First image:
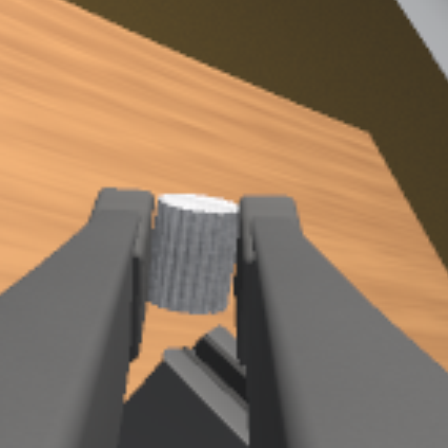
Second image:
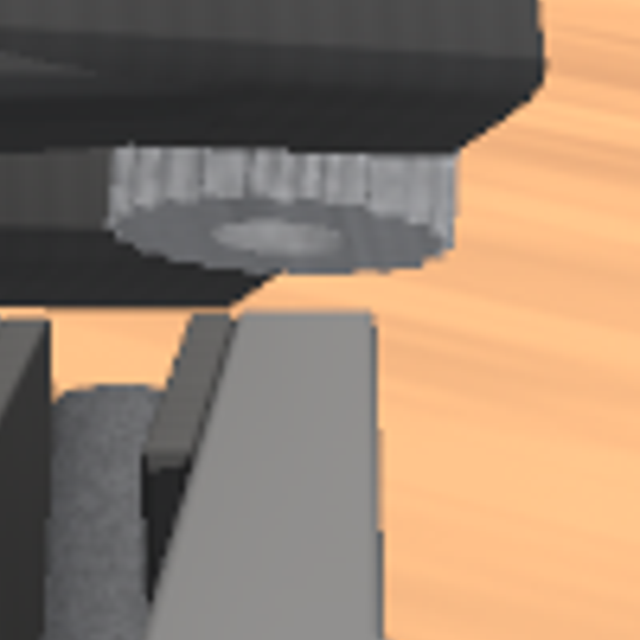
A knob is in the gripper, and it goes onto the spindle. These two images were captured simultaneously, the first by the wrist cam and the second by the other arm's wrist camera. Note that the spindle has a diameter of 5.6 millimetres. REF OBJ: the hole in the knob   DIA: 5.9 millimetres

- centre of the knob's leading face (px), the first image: (186, 301)
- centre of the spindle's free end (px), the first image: (179, 353)
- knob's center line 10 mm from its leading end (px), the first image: (193, 248)
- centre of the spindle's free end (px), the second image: (125, 401)
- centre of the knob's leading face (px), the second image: (281, 238)
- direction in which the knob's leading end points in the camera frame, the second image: [-0.04, 0.95, -0.32]
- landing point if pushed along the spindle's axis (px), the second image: (277, 414)
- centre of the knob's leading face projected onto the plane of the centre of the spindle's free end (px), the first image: (184, 340)

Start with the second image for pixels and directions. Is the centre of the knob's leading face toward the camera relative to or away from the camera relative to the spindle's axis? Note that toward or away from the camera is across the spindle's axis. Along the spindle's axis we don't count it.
away

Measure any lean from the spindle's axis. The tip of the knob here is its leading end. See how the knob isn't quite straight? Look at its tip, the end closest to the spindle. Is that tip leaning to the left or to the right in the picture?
Left

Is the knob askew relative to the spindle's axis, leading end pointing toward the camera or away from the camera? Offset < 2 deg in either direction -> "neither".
away

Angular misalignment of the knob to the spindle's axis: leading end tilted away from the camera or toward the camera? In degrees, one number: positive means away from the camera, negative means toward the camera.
4

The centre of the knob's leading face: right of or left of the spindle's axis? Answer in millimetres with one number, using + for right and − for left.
6

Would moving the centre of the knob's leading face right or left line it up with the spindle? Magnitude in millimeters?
left, 6 mm
